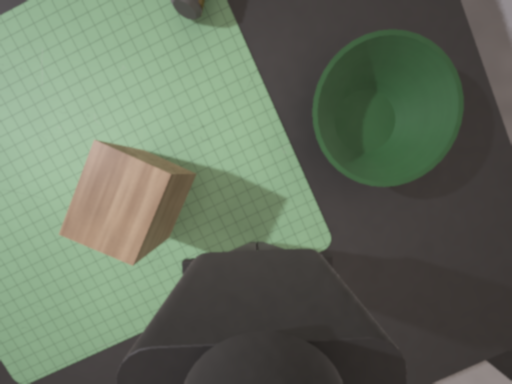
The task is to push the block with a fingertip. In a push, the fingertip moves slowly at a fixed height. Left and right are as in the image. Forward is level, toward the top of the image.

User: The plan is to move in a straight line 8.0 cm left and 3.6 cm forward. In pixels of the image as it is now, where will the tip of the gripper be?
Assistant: [161, 202]

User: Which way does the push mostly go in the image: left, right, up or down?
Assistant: left

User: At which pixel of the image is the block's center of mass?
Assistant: [139, 199]

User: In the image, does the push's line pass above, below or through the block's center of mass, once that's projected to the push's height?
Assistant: Through it

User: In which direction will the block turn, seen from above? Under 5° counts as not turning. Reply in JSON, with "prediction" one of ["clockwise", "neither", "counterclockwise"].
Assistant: {"prediction": "neither"}

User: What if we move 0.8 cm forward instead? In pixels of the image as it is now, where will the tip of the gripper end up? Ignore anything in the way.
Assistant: [256, 234]

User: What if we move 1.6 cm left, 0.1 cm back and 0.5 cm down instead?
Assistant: [239, 243]
